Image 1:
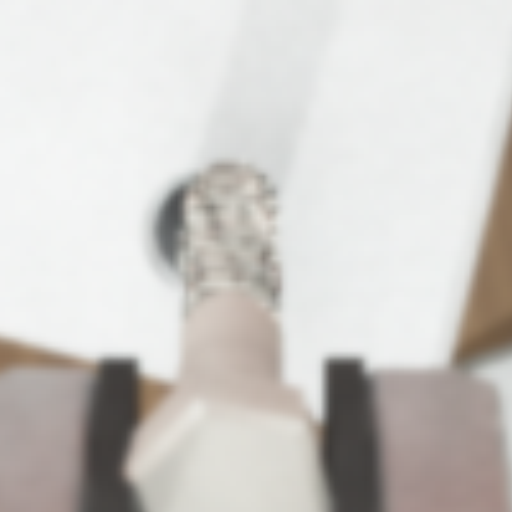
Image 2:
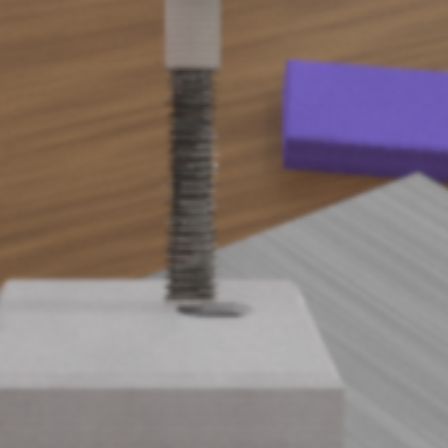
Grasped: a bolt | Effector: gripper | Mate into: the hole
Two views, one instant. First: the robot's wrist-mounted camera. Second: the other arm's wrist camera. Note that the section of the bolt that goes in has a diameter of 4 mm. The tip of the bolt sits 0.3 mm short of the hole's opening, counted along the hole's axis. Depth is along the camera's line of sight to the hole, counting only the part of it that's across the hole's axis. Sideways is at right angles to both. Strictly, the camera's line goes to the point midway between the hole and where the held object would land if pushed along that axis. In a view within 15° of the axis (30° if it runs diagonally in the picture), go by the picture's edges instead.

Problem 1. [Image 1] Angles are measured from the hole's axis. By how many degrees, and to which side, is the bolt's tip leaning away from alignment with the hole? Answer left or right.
6 degrees, left
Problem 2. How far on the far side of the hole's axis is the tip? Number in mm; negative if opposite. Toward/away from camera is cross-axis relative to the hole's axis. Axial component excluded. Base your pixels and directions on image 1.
-2
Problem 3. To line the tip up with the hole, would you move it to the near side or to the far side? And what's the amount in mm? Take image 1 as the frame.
Far side, 2 mm
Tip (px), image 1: (231, 203)
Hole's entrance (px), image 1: (204, 234)
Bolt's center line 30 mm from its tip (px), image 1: (230, 488)
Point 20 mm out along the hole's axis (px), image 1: (141, 395)
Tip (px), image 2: (191, 303)
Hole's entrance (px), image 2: (215, 309)
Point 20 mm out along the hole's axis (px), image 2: (216, 23)
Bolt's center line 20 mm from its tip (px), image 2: (192, 19)
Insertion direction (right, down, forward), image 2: [0.00, 1.00, 0.06]
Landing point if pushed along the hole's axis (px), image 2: (191, 307)
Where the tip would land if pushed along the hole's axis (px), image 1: (232, 201)
